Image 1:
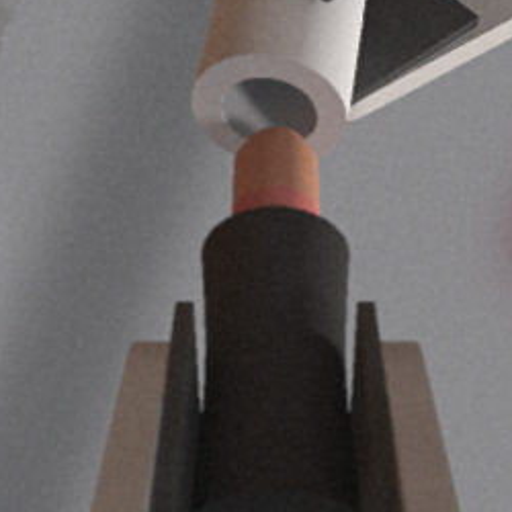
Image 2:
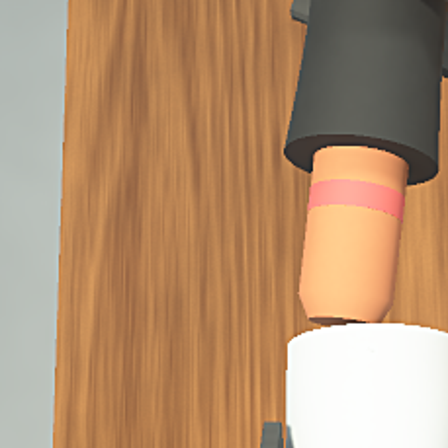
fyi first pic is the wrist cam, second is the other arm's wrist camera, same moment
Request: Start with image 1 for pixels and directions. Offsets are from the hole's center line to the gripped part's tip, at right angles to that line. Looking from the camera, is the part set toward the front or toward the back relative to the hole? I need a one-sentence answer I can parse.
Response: It is set toward the back.
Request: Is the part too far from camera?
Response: Yes
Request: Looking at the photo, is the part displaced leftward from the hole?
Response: No
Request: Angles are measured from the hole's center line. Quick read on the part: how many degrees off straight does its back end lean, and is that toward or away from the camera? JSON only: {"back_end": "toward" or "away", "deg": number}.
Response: {"back_end": "toward", "deg": 8}
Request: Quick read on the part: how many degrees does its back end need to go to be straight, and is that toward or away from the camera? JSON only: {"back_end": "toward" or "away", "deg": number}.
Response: {"back_end": "away", "deg": 8}
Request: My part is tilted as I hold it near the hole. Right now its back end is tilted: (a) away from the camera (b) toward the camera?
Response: b
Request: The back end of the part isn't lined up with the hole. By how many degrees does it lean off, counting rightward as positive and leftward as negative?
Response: +7°
